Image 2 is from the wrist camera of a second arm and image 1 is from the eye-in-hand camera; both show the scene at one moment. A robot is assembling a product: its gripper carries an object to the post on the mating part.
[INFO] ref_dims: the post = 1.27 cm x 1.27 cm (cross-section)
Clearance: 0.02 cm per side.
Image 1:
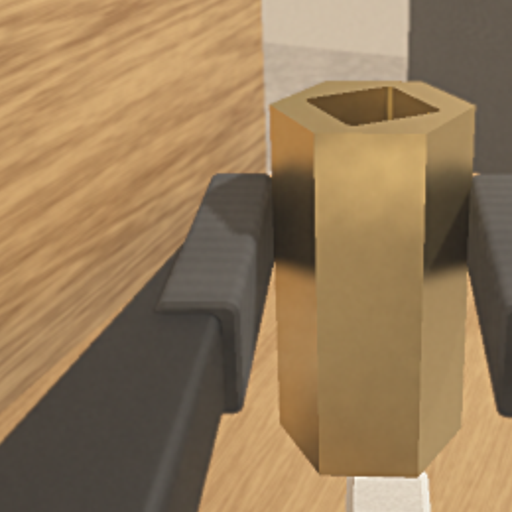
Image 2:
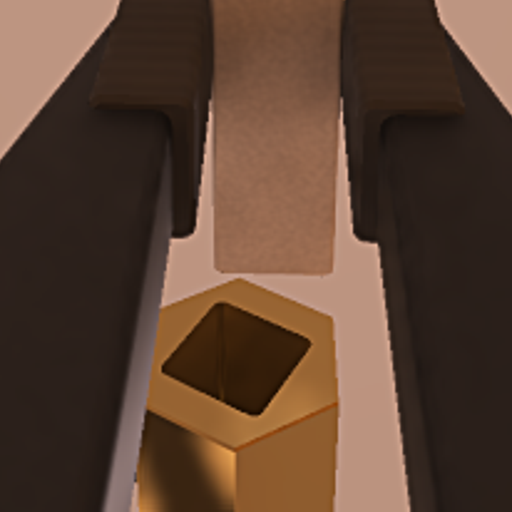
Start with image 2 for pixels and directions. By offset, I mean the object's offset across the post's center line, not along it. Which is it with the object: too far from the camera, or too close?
Too close to the camera, 2.6 mm.
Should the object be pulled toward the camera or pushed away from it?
pushed
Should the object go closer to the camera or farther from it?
Farther
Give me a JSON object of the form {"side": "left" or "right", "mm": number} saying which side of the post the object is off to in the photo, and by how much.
{"side": "left", "mm": 4.1}
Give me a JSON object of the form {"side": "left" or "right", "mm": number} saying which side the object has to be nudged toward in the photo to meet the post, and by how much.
{"side": "right", "mm": 4.1}
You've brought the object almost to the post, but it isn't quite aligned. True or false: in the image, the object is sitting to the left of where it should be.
True
